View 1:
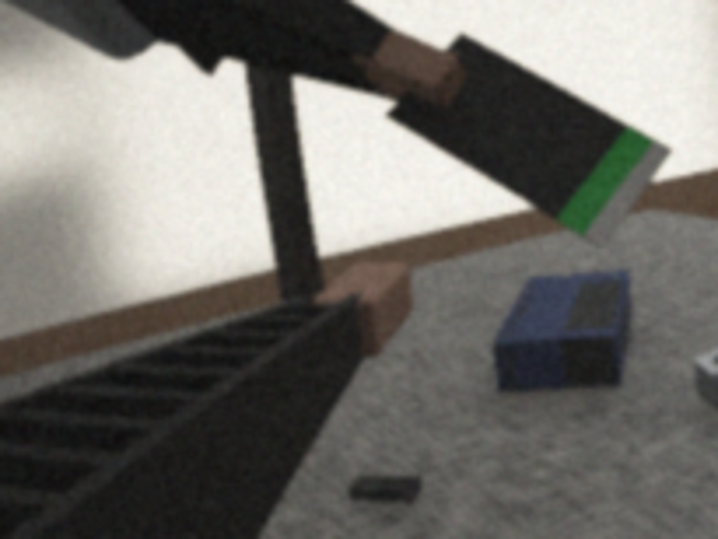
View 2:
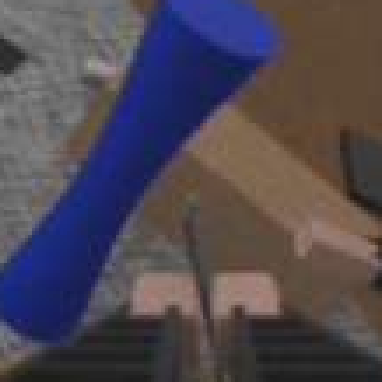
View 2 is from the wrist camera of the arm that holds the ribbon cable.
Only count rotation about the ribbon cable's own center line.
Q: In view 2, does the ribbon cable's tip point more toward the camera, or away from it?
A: Away
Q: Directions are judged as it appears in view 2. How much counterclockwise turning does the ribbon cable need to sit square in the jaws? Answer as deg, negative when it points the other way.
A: -12
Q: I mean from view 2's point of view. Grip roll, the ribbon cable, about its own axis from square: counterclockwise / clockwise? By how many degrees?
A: Counterclockwise, 12°
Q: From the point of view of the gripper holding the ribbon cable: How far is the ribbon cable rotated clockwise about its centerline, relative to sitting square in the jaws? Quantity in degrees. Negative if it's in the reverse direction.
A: -12
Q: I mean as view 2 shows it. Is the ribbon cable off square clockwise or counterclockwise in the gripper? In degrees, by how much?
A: Counterclockwise, 12°
